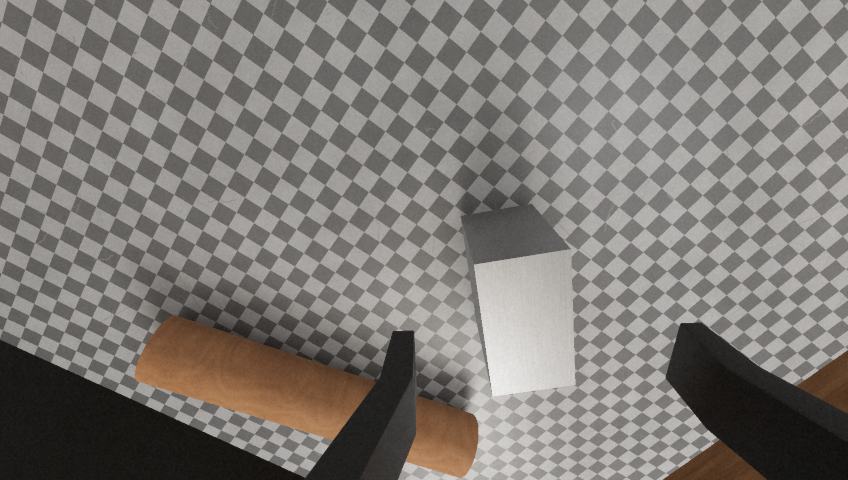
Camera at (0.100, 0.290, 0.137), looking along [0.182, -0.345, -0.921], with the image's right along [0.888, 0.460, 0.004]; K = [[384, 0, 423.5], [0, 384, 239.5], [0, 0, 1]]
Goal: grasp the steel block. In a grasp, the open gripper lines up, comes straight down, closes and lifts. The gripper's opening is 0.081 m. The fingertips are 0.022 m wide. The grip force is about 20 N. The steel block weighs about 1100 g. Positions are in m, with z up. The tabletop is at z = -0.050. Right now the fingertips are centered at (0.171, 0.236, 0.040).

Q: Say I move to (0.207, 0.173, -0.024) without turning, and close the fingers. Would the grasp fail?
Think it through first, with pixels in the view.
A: Open fingertips: (424, 385) and (574, 381)
Their height above the table: 0.026 m
Way in: clear.
Between the pads: nothing. They close 0.010 m to the side of it.
Answer: Yes
